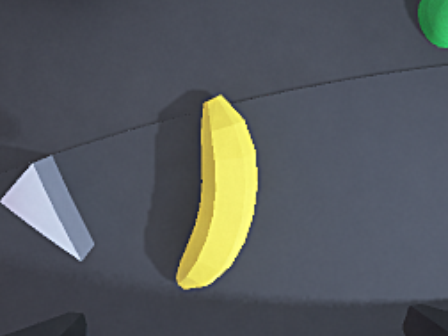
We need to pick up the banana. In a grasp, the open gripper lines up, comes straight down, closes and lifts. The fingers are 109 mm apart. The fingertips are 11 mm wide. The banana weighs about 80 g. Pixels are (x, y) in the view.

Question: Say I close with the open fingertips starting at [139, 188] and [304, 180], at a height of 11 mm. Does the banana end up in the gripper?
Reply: Yes.
